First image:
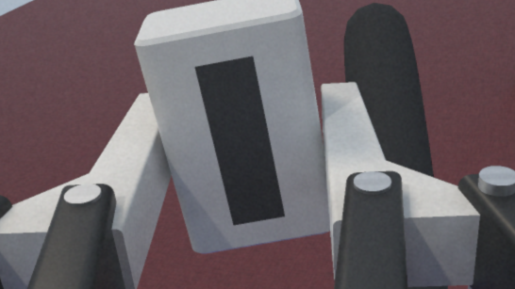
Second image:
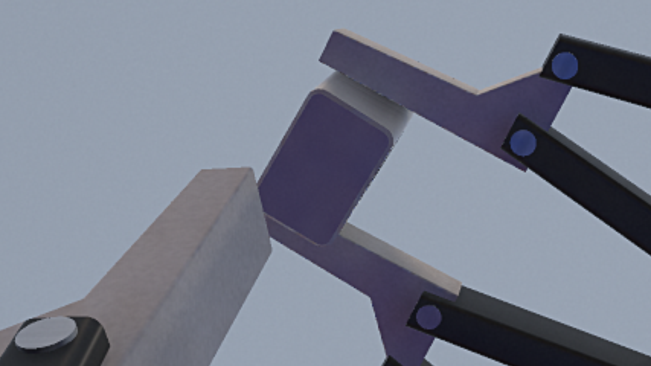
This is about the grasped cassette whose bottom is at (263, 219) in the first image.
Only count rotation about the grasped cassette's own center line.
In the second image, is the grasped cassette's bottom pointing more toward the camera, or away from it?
Toward
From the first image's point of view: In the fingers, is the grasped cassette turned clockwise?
No
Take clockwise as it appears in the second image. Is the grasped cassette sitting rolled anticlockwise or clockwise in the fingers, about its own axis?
Clockwise
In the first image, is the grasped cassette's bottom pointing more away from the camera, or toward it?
Away
